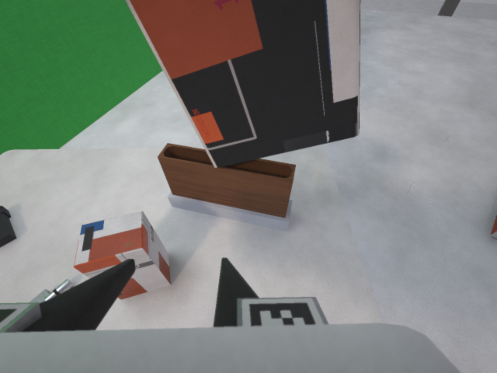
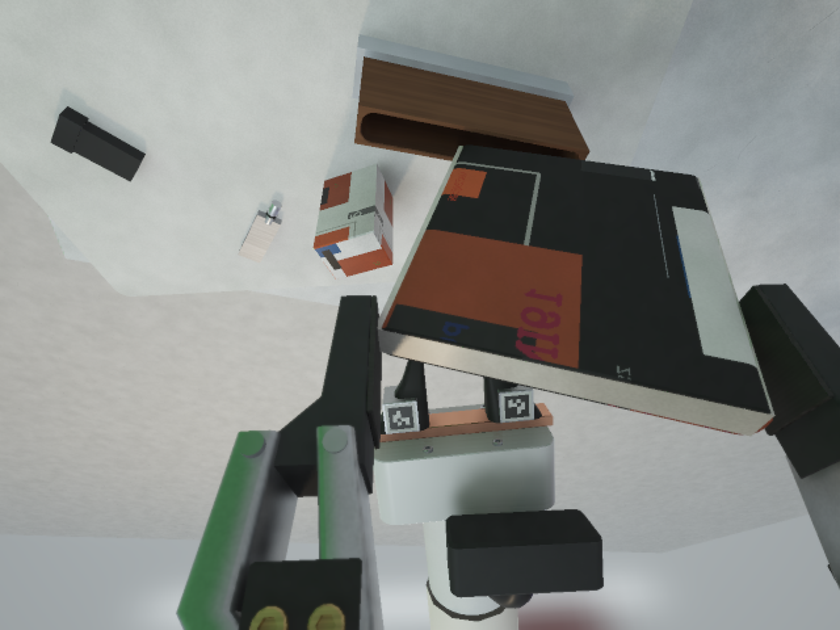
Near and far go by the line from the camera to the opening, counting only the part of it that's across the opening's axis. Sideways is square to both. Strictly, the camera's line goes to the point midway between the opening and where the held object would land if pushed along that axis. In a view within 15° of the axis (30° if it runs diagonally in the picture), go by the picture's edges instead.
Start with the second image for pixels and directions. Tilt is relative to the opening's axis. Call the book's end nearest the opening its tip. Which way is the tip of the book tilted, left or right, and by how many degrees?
Right, 14 degrees
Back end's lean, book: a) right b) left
b
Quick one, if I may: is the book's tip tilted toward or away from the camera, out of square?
Away
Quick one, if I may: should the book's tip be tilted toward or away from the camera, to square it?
Toward
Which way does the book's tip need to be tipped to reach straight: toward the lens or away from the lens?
Toward the lens, by 12°.
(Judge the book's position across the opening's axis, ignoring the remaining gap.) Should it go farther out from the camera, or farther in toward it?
Farther in toward the camera, 17.5 mm.
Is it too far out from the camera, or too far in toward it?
Too far out from the camera, 17.5 mm.
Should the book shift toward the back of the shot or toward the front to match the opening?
Toward the front
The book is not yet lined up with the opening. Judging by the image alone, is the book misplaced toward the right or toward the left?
Toward the right
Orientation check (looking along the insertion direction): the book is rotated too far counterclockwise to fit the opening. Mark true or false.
True
